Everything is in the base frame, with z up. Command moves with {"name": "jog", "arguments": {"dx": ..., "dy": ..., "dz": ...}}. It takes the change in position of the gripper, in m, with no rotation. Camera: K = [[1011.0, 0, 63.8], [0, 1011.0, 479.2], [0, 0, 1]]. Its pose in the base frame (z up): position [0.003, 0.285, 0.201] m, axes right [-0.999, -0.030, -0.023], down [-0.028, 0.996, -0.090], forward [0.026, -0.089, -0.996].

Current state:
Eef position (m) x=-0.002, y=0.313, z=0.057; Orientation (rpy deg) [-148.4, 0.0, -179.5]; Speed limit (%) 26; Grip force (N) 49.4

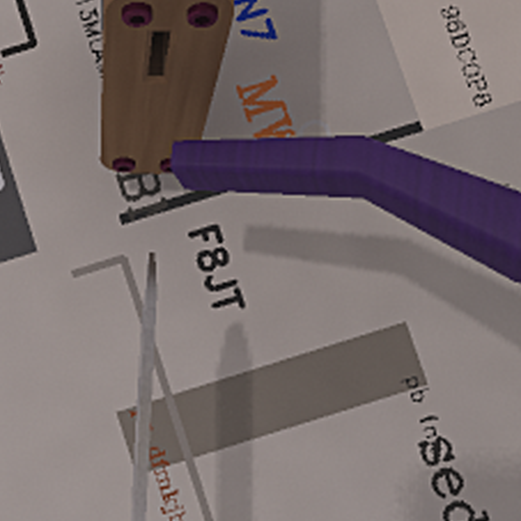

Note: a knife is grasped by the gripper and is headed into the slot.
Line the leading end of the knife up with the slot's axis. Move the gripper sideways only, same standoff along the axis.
{"name": "jog", "arguments": {"dx": 0.000, "dy": 0.000, "dz": 0.004}}
